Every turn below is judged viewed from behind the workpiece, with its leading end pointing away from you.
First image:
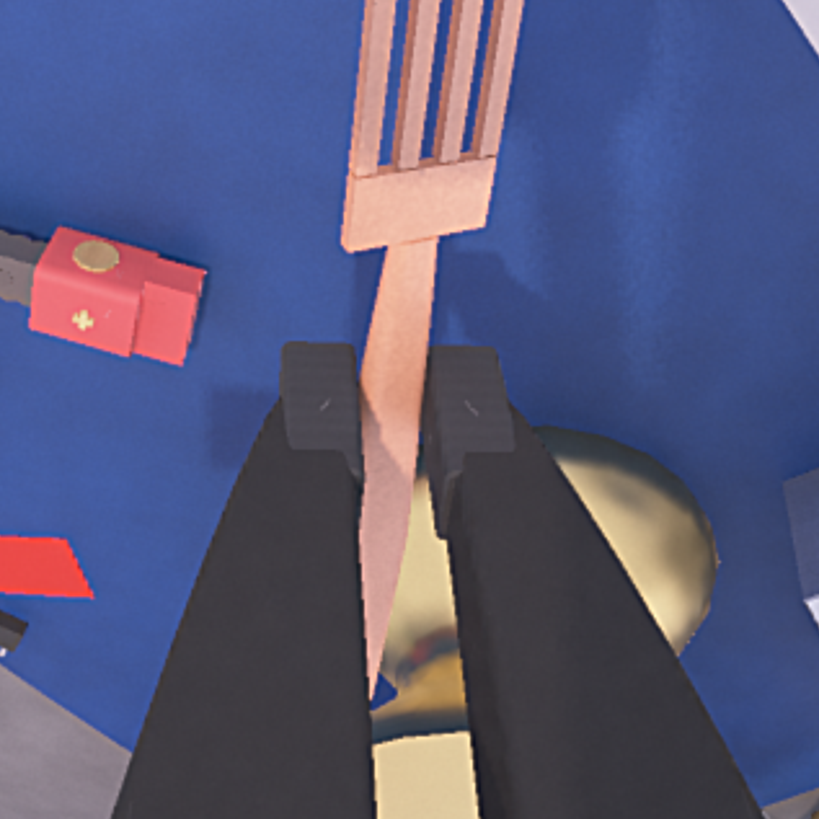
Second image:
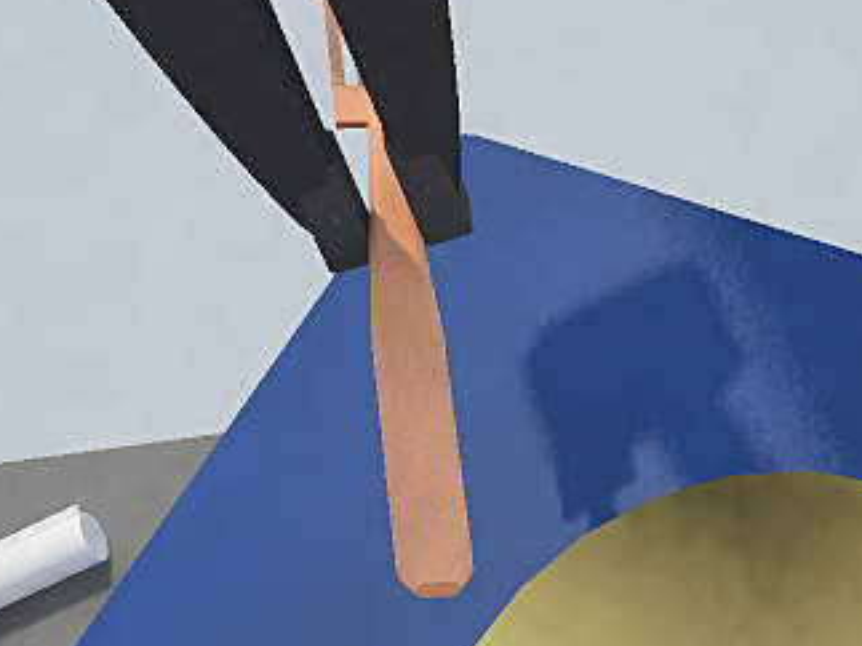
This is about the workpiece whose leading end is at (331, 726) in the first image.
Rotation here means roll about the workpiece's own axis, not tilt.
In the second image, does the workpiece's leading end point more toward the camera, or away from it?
Toward

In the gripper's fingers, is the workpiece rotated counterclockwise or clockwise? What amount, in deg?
Counterclockwise, 21.9°

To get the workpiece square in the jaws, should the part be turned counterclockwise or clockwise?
Clockwise
